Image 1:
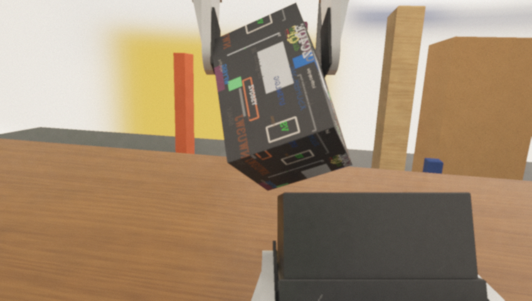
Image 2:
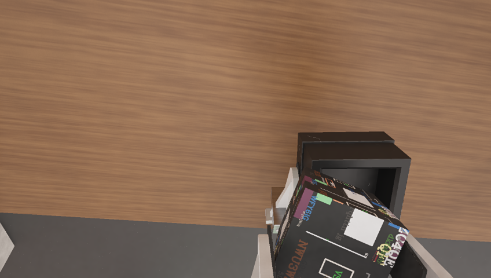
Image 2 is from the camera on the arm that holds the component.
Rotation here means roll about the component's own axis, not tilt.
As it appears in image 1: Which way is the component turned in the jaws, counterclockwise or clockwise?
Counterclockwise
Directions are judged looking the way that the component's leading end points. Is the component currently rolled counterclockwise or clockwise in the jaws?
Clockwise
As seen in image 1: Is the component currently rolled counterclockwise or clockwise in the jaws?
Counterclockwise
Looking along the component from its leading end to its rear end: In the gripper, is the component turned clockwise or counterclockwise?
Counterclockwise
